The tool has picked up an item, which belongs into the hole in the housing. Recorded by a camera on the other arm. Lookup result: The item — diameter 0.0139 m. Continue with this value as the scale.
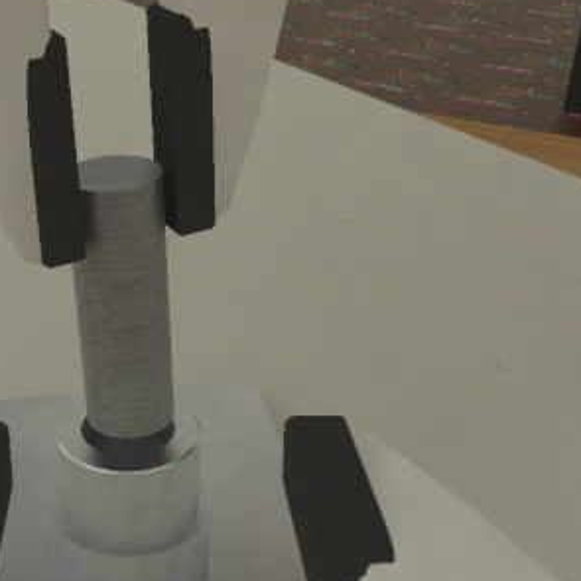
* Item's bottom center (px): (130, 413)
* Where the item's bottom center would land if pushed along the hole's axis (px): (131, 433)
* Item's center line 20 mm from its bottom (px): (122, 300)

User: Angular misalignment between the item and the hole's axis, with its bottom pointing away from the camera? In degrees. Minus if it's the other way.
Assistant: -3

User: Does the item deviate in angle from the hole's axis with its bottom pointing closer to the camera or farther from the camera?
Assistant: Closer

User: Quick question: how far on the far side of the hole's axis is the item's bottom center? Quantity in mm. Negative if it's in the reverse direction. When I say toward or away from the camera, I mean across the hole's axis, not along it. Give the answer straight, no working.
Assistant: -1.6

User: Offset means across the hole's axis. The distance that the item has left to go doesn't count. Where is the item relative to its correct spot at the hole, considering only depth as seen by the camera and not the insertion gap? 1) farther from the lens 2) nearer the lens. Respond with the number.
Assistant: 2
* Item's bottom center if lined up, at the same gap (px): (127, 408)

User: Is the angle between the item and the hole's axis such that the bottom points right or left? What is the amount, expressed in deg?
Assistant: 3 deg right

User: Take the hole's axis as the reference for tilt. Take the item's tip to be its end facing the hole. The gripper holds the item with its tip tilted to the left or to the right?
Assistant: The tip is tilted to the right.
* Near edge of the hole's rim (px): (128, 456)
